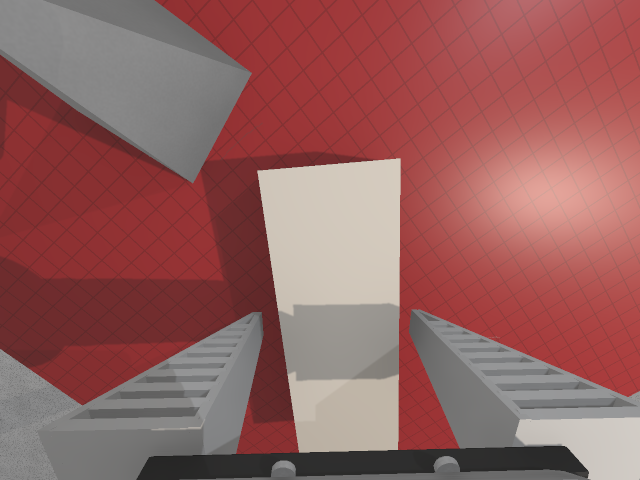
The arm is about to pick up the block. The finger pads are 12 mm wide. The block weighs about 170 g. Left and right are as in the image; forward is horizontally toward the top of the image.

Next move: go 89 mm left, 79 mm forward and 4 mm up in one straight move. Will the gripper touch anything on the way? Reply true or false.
true
